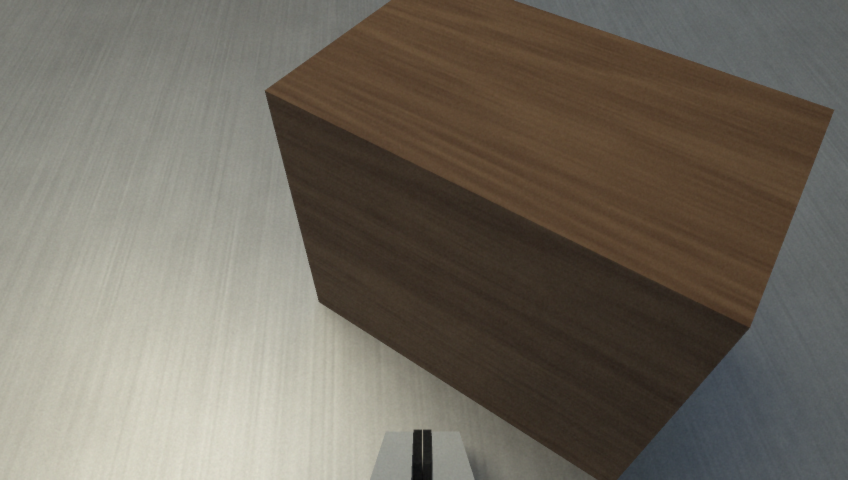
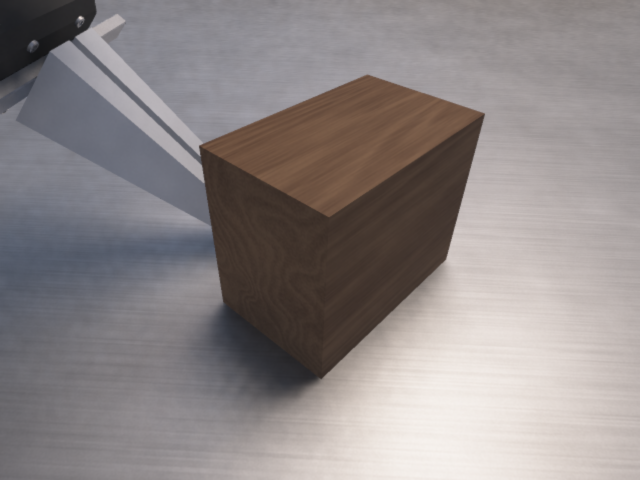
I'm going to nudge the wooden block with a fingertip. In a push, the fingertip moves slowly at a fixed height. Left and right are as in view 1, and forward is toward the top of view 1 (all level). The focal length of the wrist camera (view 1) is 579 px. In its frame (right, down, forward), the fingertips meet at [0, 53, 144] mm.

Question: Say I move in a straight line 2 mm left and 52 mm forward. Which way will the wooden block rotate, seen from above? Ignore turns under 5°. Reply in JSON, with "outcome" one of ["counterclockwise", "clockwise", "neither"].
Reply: {"outcome": "clockwise"}
